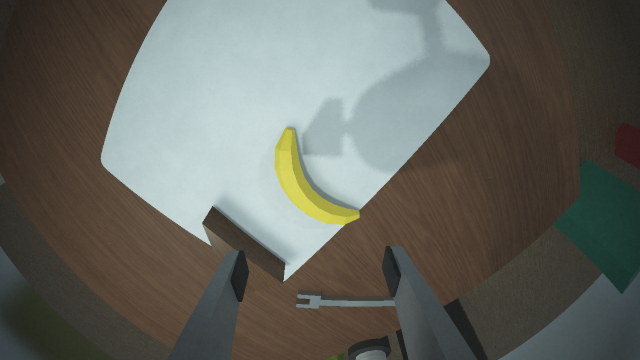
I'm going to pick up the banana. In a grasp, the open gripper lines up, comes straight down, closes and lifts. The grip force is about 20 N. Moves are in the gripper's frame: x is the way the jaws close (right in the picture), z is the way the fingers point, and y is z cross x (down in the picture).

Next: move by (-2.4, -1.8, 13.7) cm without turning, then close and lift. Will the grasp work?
Yes.

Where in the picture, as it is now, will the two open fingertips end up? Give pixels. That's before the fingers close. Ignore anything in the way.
(250, 149) and (324, 146)

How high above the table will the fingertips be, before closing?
0.8 cm

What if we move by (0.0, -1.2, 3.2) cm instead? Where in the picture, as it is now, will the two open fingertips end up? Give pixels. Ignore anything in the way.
(253, 210) and (373, 207)

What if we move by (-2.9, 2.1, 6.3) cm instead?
(231, 225) and (323, 224)
